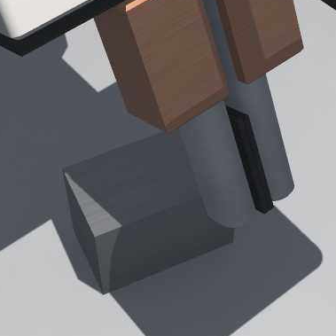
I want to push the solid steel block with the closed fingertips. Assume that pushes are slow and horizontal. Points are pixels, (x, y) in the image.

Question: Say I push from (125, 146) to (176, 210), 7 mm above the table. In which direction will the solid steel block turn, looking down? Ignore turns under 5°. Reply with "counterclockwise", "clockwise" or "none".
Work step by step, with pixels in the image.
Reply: In the image, it goes mostly down.
The center of mass is at (151, 207). Projected to the push's height, it's at (152, 227).
The push's line passes right of the center of mass.
Pushing down, right of the center of mass, turns it clockwise.
Answer: clockwise
